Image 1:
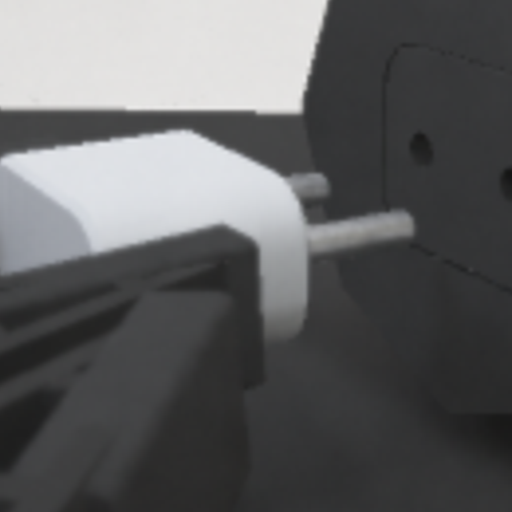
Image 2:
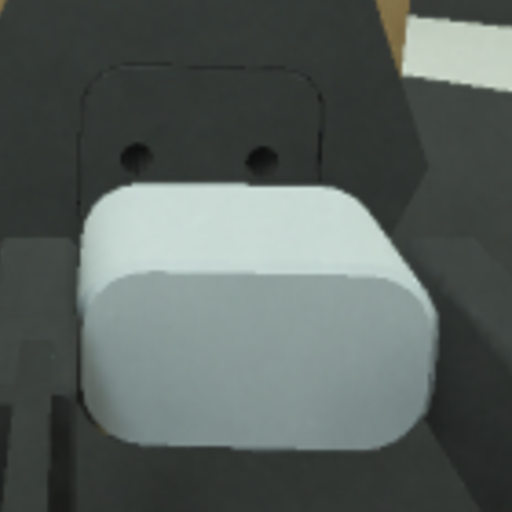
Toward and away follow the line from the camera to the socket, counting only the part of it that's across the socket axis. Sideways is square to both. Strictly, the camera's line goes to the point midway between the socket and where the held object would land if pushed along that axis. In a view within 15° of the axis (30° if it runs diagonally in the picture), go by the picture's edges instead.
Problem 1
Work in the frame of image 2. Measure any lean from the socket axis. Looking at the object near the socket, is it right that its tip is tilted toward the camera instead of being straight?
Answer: No
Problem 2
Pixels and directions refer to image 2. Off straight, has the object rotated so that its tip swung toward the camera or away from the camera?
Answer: Away from the camera
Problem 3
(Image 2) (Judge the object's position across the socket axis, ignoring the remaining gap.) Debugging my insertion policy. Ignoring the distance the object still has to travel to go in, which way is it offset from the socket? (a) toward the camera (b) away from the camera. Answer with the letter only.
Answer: b
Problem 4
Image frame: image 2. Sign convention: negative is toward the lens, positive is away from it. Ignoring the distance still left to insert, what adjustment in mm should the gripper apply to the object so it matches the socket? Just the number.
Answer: -2
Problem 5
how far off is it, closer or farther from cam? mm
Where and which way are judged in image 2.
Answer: farther, 2 mm
